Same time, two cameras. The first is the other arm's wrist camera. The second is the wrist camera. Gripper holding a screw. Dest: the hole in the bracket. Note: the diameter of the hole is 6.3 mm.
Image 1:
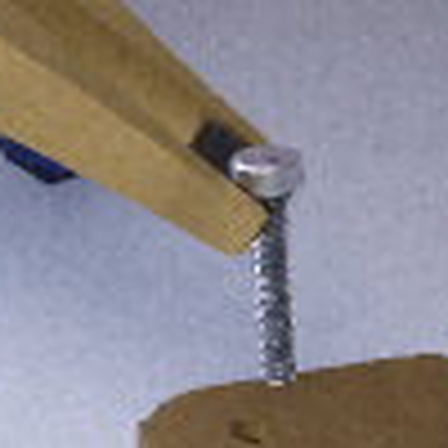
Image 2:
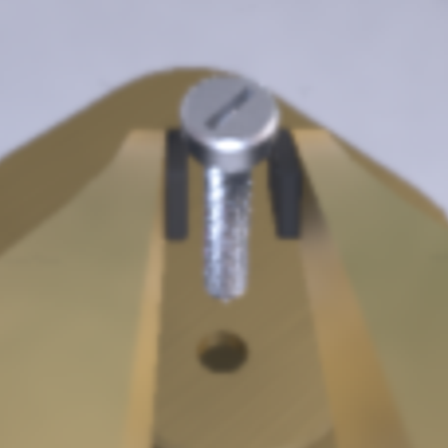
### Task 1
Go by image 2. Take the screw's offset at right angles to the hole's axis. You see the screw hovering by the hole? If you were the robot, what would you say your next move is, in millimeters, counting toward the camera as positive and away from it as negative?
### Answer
+3.3 mm
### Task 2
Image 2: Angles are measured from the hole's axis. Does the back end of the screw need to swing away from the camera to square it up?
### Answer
Yes
